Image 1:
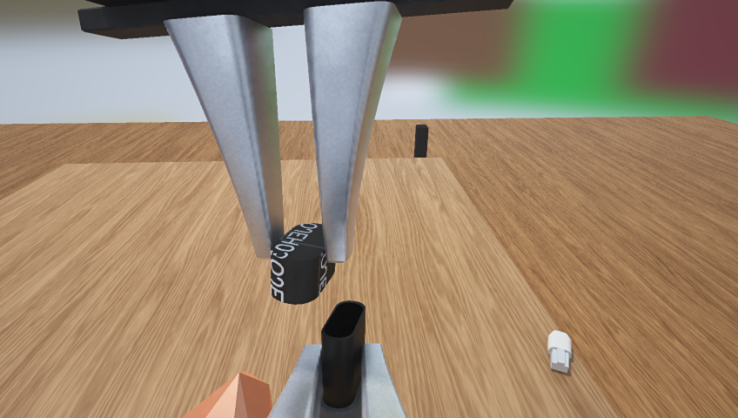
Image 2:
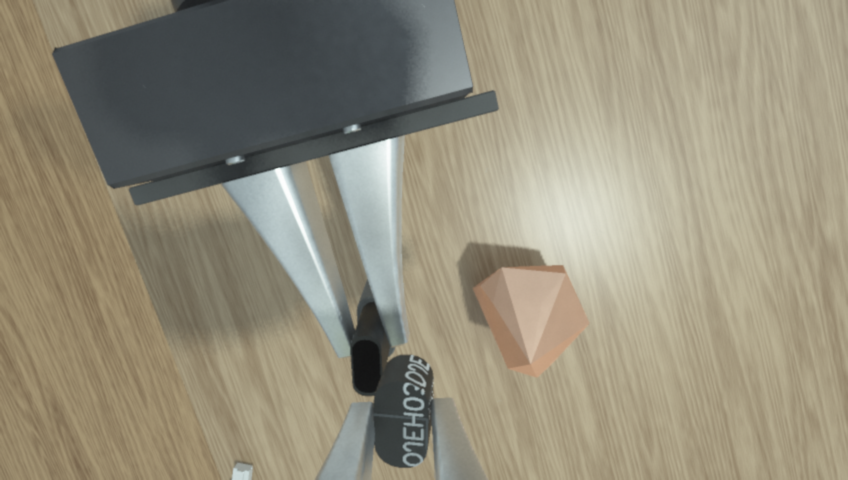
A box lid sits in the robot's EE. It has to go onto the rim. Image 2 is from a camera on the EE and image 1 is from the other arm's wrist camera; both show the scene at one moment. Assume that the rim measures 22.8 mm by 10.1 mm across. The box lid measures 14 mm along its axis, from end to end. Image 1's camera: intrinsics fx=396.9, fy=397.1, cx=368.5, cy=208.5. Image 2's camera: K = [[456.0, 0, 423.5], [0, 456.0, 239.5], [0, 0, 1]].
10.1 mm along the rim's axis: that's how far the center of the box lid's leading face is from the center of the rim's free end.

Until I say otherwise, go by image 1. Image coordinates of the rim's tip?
[344, 318]
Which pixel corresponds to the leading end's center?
[304, 280]
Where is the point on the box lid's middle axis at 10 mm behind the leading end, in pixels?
[305, 252]
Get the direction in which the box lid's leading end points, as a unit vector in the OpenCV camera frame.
[-0.09, 0.93, 0.35]
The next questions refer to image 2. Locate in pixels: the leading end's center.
[408, 394]
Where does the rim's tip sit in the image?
[366, 366]
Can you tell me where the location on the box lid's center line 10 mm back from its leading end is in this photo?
[403, 415]
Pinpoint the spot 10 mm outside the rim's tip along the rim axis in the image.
[361, 386]
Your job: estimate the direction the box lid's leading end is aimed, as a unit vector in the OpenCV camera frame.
[0.12, -0.27, 0.95]
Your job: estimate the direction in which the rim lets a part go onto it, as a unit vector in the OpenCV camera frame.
[0.03, -0.32, 0.95]
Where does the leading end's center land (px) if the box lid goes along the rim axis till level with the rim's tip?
[410, 374]
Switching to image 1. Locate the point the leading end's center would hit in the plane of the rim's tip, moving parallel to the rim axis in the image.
[305, 308]
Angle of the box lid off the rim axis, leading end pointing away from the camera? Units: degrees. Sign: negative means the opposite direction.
4
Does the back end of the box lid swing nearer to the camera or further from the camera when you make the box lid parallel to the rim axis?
Further
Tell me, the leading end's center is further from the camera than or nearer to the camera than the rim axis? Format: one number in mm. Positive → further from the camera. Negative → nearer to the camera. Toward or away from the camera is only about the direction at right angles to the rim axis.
7.4
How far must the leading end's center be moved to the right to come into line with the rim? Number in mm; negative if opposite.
12.4
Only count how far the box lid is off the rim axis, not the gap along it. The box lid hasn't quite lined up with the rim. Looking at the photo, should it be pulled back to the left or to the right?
It should be pulled back to the right.
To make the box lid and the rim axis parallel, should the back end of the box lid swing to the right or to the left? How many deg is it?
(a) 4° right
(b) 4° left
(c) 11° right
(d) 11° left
b
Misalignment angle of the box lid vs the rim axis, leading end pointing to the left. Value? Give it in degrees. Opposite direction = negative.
4
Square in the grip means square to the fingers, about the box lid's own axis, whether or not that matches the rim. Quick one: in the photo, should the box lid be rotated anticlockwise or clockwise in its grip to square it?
It should be rotated anticlockwise in its grip.
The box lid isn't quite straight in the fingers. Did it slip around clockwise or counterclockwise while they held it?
It slipped around clockwise, 3 degrees.
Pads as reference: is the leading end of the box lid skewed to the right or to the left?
Left
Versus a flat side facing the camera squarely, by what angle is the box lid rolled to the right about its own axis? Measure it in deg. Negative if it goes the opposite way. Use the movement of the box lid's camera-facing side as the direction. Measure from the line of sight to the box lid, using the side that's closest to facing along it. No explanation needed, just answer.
-22
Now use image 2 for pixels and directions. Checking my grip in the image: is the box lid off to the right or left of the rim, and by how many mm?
Right, 14.4 mm
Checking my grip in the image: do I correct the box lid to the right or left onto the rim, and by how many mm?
Left, 14.4 mm
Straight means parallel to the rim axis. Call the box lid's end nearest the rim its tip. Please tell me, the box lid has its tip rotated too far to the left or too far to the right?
Too far to the right.
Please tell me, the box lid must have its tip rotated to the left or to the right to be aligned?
To the left.
